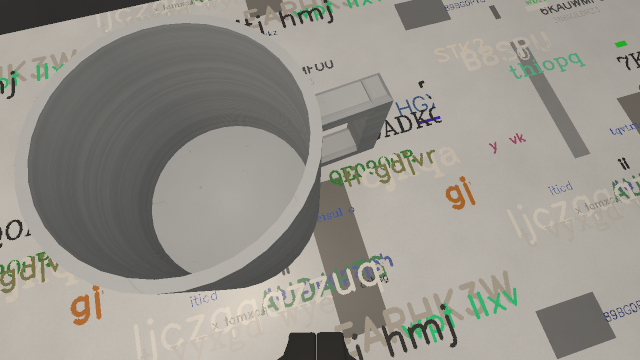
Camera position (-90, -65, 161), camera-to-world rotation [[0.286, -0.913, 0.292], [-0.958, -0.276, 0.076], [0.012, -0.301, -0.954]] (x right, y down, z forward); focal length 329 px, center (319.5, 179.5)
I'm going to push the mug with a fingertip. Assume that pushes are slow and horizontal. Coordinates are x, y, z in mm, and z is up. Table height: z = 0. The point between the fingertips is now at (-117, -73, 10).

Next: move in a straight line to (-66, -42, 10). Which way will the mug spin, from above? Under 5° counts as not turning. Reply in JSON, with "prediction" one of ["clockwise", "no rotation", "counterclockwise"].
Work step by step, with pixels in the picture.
The push goes from (316, 356) to (285, 216).
In the picture, it goes mostly up.
The center of mass is at (230, 177). Projected to the push's height, it's at (241, 190).
The push's line passes right of the center of mass.
Pushing up, right of the center of mass, turns it counterclockwise.
Answer: {"prediction": "counterclockwise"}

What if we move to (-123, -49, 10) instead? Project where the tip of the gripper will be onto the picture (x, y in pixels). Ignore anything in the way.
(257, 352)
